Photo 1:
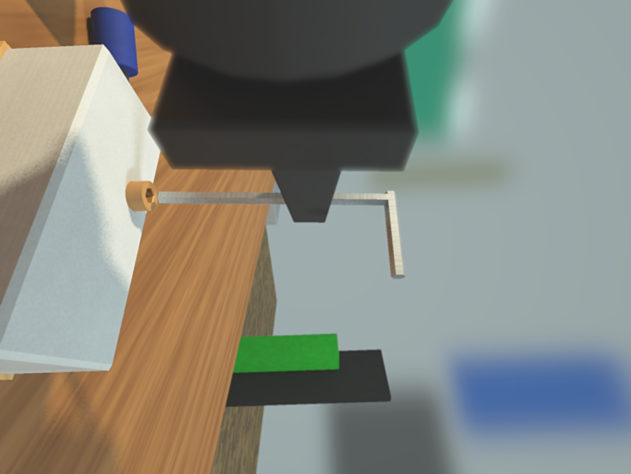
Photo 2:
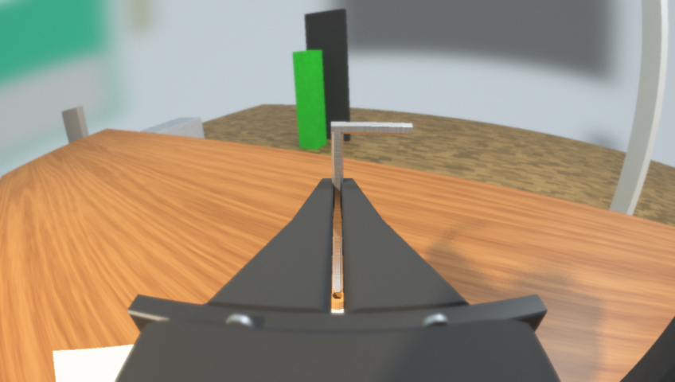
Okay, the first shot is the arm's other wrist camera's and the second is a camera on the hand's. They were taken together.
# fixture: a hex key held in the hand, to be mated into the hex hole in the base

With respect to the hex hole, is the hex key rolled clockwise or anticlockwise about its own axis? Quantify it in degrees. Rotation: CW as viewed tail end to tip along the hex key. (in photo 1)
Hard to tell from this view: probably between 28° clockwise and 5° anticlockwise. A closer look or another angle would help.

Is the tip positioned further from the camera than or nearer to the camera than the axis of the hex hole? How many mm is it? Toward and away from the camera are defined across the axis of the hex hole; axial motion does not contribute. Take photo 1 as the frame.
1.1 mm further

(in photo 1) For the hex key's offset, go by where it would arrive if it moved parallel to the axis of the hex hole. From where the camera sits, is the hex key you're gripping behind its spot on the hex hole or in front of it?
Behind

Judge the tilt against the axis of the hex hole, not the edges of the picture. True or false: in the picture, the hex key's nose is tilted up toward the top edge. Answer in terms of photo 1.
True

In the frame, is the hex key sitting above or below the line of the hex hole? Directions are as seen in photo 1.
Below

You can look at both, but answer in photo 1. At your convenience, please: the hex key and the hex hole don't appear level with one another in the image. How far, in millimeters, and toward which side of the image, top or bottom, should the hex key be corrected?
Toward the top, 0.7 mm
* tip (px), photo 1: (159, 197)
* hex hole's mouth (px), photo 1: (149, 195)
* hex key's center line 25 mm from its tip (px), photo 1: (230, 198)
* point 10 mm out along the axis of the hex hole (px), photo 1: (178, 194)
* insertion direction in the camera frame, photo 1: [-1.00, 0.04, 0.01]
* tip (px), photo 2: (337, 289)
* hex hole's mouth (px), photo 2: (337, 295)
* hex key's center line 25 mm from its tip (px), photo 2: (337, 250)
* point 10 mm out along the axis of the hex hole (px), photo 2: (336, 281)
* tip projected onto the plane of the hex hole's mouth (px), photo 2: (337, 293)
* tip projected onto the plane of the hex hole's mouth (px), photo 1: (151, 197)

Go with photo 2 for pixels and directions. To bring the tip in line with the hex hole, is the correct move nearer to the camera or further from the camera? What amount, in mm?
1.3 mm nearer

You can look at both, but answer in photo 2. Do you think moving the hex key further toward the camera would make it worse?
No

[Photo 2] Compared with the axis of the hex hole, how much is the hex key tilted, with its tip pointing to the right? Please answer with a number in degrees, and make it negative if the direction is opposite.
-2
